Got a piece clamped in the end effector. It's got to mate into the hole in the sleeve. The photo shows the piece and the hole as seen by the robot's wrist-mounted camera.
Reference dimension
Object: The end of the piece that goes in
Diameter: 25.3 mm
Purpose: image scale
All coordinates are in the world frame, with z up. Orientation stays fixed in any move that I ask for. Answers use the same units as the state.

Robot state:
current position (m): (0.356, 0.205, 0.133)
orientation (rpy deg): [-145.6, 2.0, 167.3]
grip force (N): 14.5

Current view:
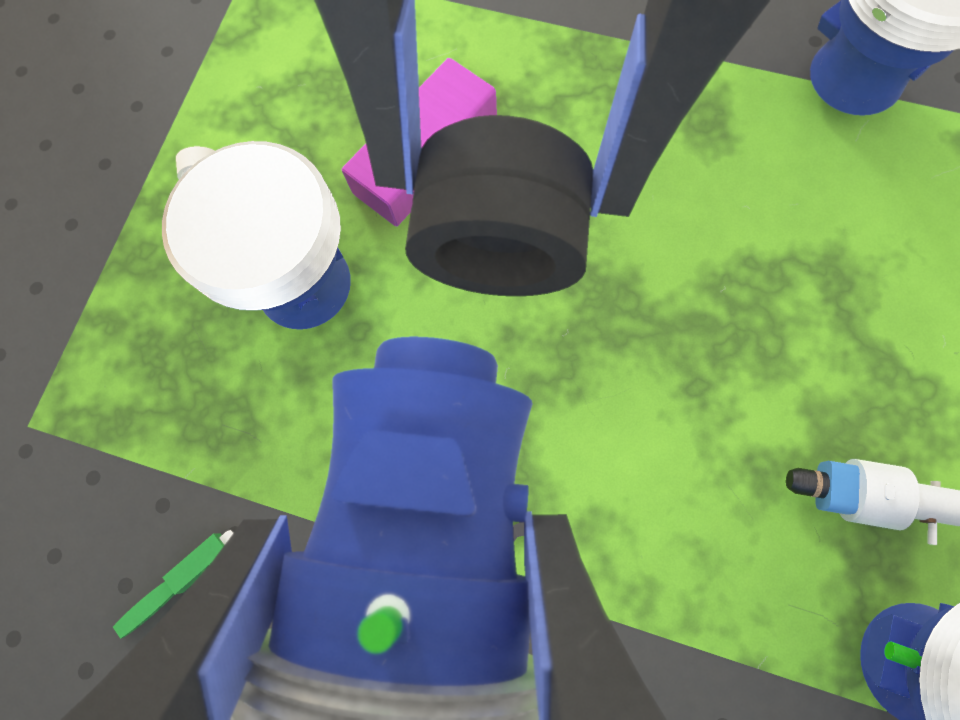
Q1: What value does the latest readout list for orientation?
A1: [-145.6, 2.0, 167.3]
